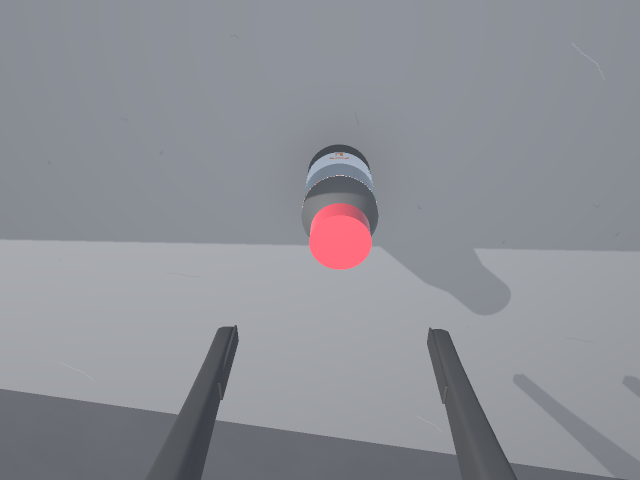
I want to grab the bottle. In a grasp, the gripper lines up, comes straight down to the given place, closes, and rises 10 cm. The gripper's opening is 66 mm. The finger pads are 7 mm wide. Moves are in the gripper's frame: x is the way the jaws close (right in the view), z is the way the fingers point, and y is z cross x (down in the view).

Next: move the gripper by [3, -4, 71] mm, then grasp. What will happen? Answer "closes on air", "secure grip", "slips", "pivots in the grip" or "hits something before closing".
secure grip

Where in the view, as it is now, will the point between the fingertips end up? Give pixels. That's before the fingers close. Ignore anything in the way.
[338, 228]
